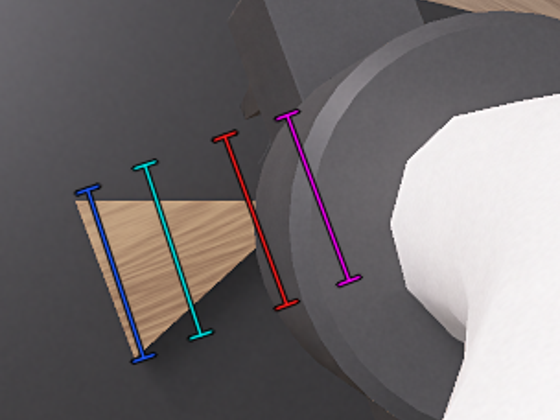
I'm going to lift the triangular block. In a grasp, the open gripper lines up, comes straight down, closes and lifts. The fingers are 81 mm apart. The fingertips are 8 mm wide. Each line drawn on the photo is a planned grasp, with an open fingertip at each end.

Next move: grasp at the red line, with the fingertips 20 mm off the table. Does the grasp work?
Yes.
